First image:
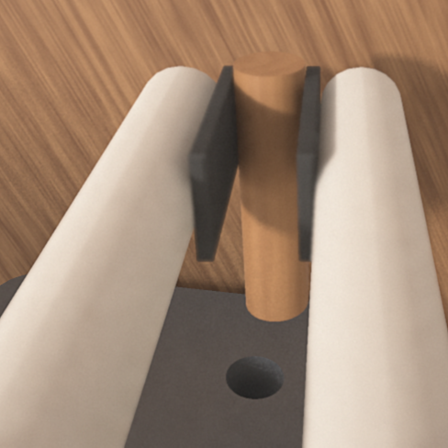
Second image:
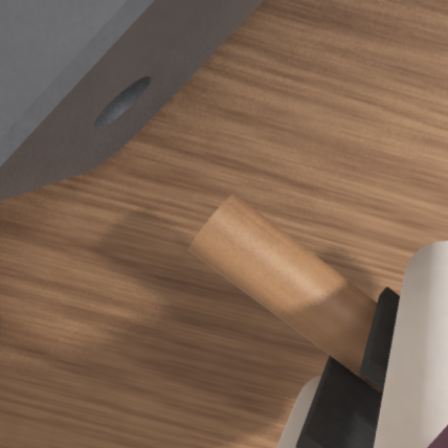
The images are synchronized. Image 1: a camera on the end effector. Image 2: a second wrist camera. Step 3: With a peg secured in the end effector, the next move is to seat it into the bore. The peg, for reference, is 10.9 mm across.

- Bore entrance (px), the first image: [255, 377]
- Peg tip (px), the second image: [211, 221]
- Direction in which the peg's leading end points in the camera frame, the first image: [-0.02, 0.92, 0.40]
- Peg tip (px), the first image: [277, 300]
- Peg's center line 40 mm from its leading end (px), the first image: [270, 90]
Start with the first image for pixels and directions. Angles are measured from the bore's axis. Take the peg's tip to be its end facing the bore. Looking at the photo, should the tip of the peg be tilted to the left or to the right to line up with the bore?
To the left.
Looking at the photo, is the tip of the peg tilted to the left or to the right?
To the right.
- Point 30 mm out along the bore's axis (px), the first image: [269, 246]
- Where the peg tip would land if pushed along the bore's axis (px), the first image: [265, 394]
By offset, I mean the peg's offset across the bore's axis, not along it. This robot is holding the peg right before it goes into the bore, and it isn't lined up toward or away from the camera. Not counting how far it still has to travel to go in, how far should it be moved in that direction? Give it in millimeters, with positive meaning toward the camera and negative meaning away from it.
-4 mm
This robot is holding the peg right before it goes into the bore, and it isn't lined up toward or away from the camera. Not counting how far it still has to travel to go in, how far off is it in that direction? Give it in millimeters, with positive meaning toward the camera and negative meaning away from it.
+4 mm
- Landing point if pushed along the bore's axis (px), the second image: [100, 116]
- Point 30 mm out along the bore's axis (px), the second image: [269, 243]
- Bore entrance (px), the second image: [122, 102]
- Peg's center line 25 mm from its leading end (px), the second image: [343, 321]
